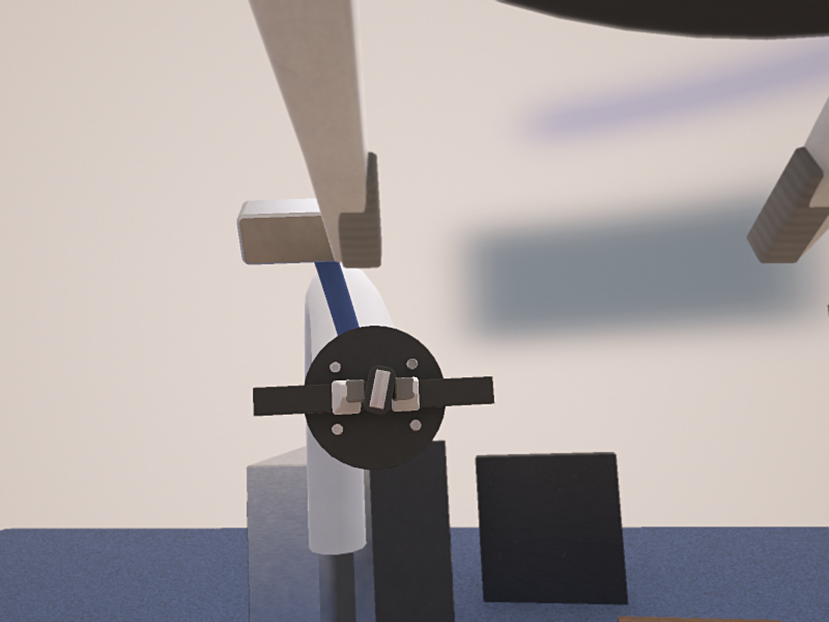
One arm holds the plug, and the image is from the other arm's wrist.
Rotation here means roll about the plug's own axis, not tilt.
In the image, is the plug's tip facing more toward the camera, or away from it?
Toward
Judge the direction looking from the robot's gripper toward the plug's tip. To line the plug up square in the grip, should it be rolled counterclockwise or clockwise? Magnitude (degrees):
Clockwise, 13°
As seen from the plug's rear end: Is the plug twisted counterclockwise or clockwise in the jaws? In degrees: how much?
Counterclockwise, 13°
